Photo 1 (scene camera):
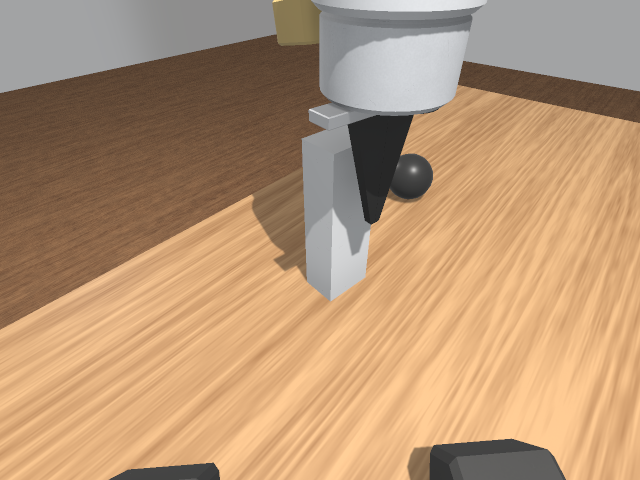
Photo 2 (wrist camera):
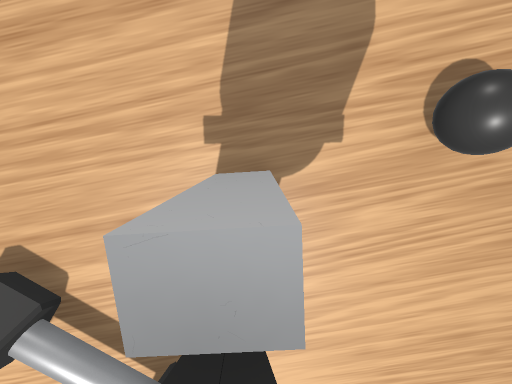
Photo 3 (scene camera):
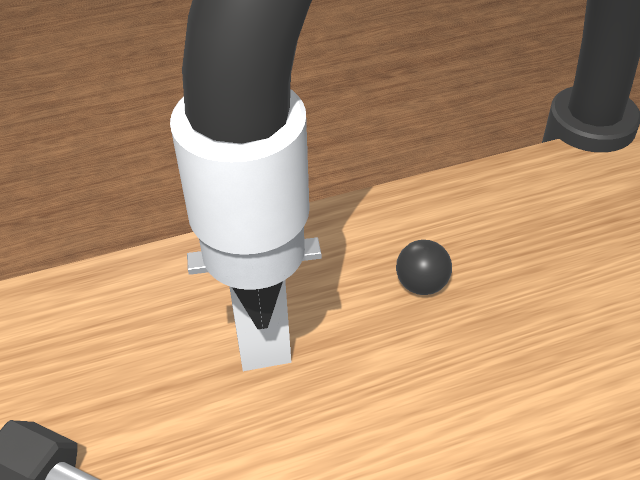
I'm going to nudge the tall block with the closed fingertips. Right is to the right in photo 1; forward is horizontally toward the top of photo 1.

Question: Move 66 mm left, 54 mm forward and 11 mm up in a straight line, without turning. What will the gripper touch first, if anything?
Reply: The tall block
